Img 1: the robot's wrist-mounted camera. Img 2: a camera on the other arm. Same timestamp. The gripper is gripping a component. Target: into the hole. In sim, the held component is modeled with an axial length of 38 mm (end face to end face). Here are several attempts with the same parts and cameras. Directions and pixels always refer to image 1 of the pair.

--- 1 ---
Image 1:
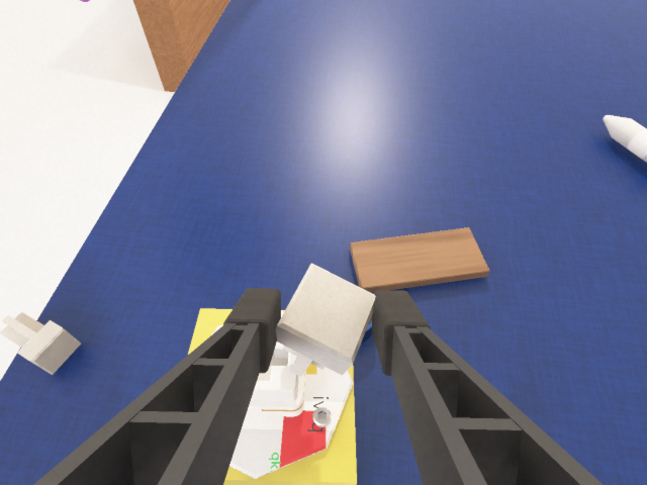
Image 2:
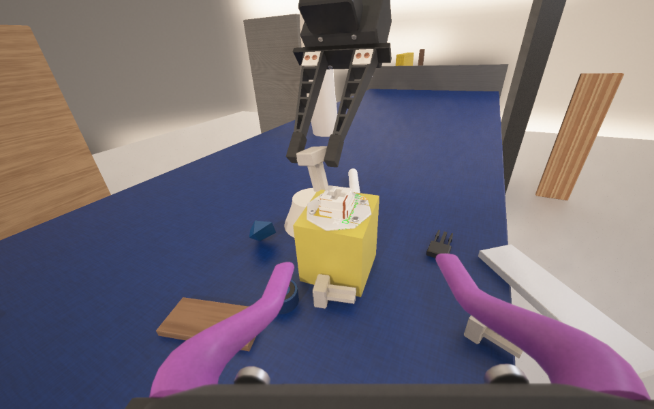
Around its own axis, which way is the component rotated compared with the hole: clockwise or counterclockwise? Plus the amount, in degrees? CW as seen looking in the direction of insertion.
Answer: clockwise, 22°
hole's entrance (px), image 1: [263, 355]
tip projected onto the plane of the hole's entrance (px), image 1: [305, 358]
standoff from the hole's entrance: 0.003 m

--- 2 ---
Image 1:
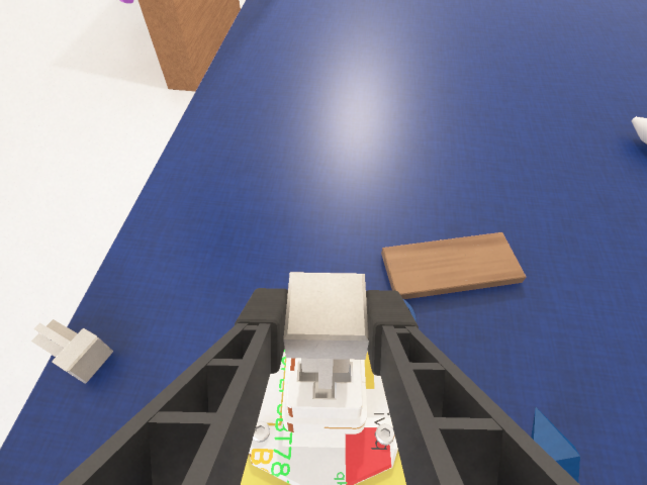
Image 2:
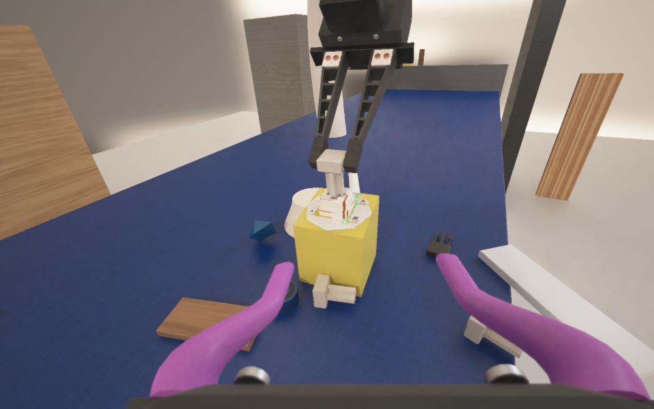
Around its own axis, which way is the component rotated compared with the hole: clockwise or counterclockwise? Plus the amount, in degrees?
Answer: 0°
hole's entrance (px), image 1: [325, 371]
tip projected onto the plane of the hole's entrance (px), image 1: [325, 369]
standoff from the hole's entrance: 0.002 m

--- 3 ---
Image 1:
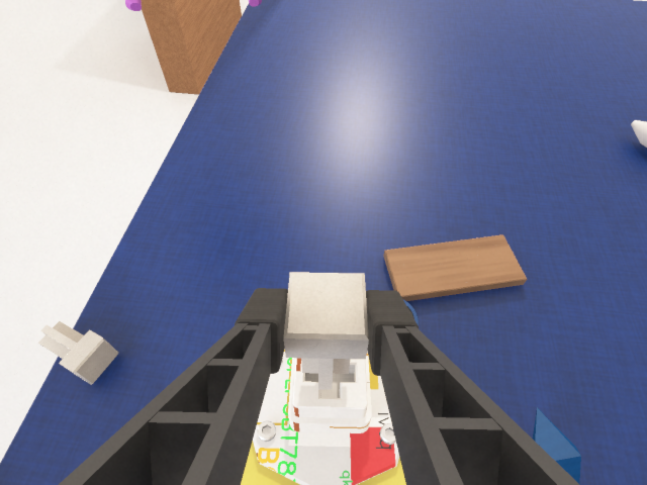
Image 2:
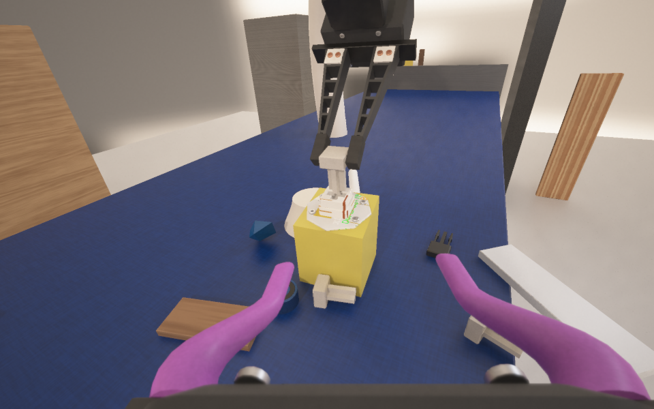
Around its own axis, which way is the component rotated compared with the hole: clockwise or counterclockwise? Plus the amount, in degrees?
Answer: 0°
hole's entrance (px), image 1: [330, 372]
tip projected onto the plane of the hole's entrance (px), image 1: [325, 373]
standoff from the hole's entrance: 0.005 m
